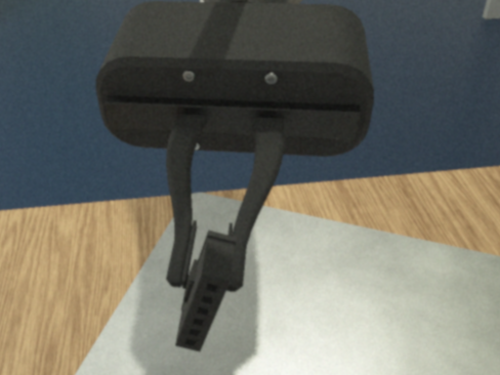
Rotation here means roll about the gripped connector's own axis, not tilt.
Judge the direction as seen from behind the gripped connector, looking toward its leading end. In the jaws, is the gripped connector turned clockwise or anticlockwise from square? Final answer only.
anticlockwise
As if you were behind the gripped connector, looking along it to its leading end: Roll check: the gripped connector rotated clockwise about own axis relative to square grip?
no
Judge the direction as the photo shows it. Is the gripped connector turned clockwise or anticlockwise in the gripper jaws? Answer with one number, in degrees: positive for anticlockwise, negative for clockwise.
-15.4
